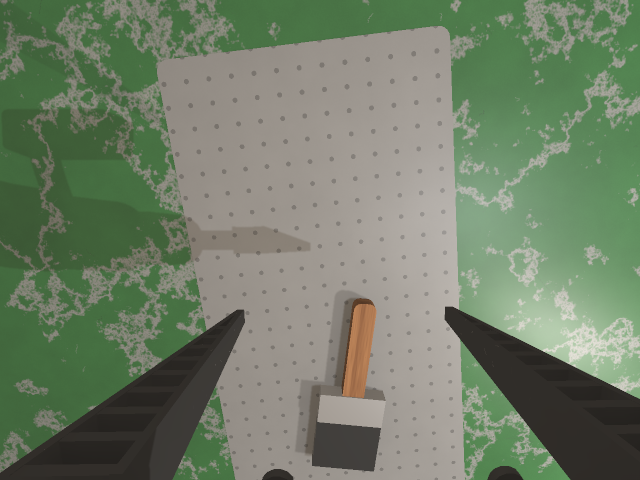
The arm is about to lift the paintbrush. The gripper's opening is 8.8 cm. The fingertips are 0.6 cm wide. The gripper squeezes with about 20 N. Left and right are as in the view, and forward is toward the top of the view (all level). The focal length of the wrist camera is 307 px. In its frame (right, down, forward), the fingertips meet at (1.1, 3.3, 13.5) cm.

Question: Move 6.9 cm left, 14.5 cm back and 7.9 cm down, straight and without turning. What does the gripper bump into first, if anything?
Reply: Nothing

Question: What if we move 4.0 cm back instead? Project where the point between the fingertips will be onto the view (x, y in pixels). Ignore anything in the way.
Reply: (343, 394)

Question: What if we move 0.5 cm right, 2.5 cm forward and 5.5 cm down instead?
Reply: (345, 236)

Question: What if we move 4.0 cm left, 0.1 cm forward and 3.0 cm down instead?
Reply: (264, 288)

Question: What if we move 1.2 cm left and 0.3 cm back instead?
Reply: (316, 319)
